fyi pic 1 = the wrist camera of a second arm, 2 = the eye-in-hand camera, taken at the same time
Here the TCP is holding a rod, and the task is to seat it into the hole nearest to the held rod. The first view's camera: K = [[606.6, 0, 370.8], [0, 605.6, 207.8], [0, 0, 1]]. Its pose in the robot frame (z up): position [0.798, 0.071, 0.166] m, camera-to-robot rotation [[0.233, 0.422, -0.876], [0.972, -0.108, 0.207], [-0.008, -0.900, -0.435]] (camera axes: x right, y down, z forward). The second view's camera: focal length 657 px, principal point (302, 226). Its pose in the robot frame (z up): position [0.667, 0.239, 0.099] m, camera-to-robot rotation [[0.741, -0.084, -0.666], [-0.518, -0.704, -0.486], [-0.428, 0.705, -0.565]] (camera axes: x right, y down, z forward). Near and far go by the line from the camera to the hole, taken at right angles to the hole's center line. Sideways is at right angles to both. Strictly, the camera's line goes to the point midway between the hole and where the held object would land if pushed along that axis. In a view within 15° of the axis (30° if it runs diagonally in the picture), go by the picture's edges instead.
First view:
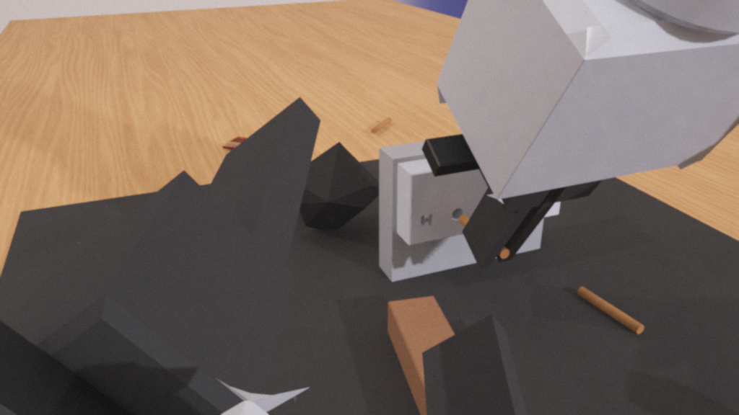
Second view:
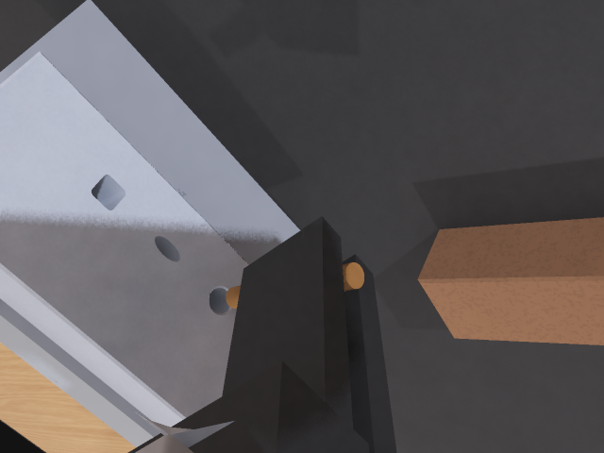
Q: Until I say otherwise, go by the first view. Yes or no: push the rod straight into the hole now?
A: Yes. It's lined up and straight, so guide it straight in.
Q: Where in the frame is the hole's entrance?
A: (457, 214)
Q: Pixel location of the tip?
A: (463, 218)
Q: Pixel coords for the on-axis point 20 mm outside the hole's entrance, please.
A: (480, 233)
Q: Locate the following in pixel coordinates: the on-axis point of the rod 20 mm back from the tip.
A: (486, 238)
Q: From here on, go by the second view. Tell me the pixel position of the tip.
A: (234, 297)
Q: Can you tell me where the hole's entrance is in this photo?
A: (221, 300)
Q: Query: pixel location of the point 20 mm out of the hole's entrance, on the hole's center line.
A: (281, 289)
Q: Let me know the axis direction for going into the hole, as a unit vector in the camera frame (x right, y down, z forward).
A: [-0.66, 0.18, 0.73]
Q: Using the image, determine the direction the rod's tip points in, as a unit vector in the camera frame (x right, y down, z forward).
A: [-0.66, 0.19, 0.73]
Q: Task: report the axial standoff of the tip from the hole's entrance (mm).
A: 5
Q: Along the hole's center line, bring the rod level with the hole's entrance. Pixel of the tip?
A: (221, 300)
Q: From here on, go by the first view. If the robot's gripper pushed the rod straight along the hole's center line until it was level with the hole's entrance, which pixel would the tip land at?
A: (457, 214)
